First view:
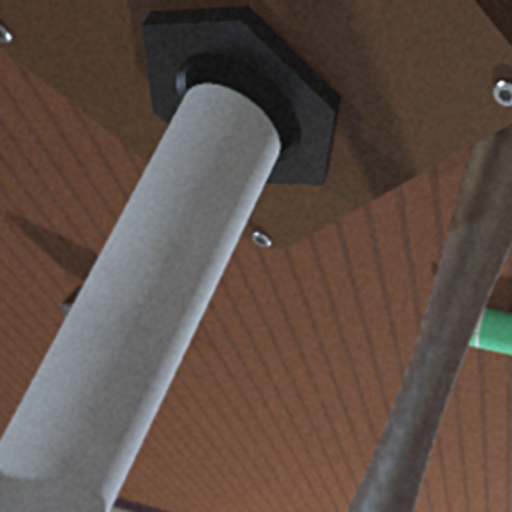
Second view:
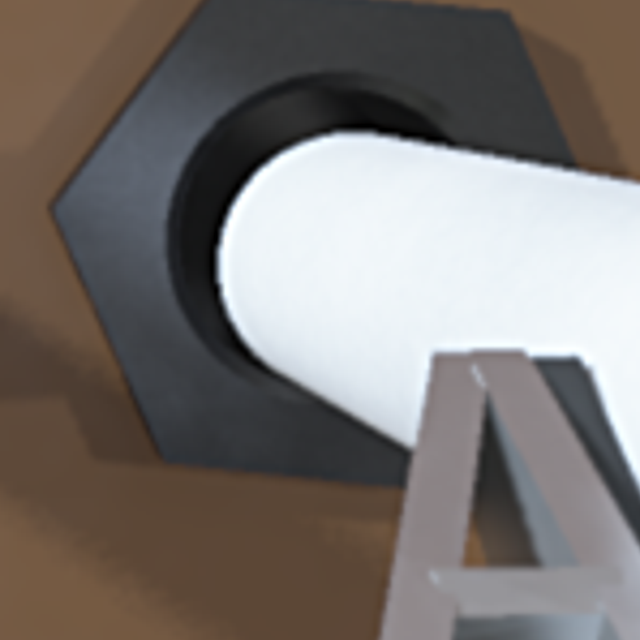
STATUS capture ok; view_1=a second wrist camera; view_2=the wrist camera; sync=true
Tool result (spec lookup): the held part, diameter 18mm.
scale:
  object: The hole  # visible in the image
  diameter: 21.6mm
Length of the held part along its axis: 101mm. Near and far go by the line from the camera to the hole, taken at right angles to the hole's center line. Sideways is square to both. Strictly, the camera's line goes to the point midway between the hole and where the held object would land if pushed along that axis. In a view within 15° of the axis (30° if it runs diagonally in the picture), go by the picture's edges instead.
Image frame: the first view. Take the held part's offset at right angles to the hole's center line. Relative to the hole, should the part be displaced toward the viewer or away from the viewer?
Away from the viewer

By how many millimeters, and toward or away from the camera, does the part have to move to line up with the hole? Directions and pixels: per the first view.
1.3 mm away from the camera.
